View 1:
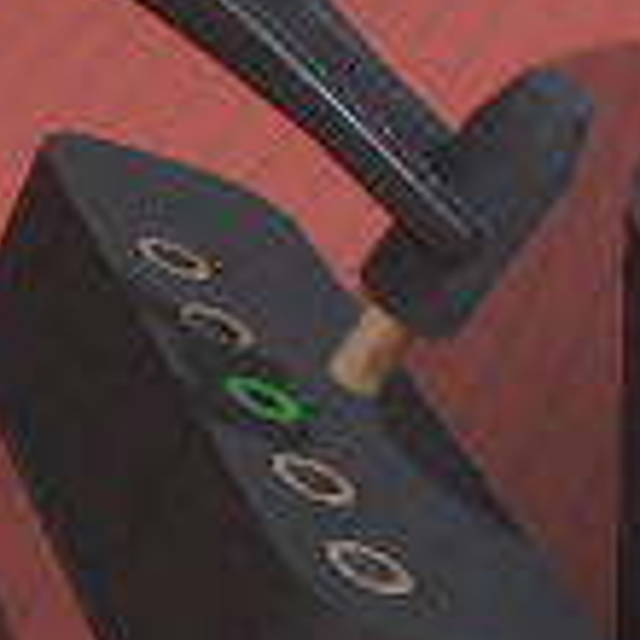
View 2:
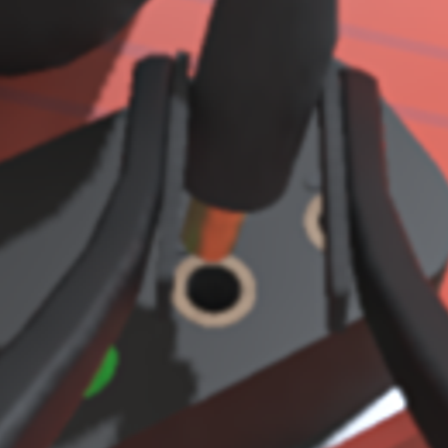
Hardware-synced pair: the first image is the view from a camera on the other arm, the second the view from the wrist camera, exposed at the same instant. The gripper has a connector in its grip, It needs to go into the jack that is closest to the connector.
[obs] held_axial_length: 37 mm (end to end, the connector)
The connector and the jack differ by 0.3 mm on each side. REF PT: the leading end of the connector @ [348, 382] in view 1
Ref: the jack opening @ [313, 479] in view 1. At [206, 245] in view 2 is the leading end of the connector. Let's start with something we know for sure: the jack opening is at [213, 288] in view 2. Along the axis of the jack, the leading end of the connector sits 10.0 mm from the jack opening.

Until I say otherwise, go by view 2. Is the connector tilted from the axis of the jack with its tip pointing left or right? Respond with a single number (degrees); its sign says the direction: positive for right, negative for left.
-8
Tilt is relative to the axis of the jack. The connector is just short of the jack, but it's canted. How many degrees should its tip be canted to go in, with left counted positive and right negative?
-8°
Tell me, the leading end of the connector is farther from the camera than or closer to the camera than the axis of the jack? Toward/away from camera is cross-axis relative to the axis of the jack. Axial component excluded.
Closer
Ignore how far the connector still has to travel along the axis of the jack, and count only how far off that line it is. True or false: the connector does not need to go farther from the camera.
False
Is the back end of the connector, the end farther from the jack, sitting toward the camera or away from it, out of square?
Away from it
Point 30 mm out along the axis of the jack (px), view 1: [445, 208]
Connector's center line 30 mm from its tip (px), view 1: [521, 146]
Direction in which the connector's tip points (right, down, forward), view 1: [-0.50, 0.73, 0.47]
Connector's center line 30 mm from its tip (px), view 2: [277, 16]
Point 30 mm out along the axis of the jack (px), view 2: [231, 115]
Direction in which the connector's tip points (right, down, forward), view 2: [-0.18, 0.73, 0.66]
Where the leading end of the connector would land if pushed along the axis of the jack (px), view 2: [201, 297]
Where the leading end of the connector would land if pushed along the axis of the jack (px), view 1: [305, 470]
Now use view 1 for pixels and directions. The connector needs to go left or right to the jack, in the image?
Right
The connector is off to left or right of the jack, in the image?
Left
